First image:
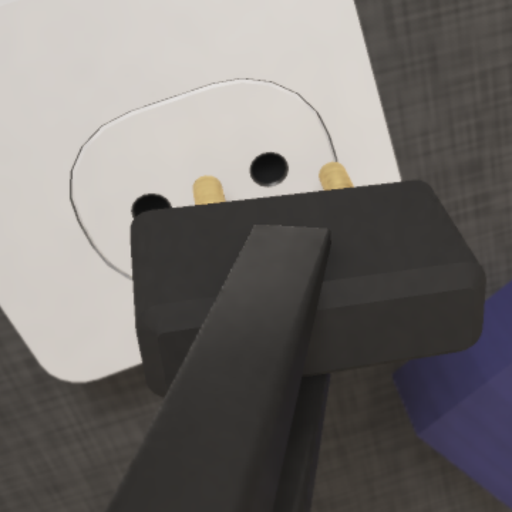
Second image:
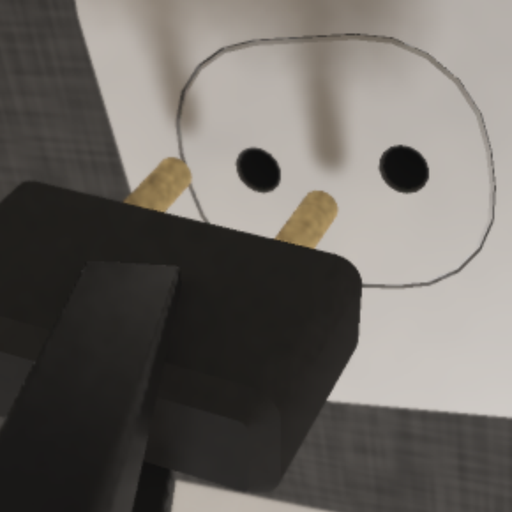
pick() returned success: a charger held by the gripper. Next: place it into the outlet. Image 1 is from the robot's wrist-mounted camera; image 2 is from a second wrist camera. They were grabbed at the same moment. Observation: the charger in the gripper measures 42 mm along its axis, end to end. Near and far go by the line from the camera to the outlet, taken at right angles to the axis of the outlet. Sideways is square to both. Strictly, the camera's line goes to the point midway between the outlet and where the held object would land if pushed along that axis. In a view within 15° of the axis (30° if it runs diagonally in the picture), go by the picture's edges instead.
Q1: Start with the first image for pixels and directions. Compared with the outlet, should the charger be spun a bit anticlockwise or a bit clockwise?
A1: anticlockwise
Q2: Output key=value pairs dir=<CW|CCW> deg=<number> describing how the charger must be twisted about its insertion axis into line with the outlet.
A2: dir=CCW deg=14
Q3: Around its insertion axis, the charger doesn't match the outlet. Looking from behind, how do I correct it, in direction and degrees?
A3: Counter-clockwise by 14°
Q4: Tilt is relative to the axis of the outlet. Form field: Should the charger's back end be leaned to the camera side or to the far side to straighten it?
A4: The back end should be leaned 2° to the far side.
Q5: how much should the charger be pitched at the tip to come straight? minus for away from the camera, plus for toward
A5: +2°
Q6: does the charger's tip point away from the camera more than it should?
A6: yes
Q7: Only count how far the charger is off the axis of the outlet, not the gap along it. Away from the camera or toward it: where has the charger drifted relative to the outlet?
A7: Toward it
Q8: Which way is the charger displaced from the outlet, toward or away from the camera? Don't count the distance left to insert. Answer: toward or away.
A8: toward
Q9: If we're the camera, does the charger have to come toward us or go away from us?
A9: away from us
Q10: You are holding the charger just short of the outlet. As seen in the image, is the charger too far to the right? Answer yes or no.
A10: Yes
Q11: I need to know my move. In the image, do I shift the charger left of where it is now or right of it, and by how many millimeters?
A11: Left of it, 9.1 mm
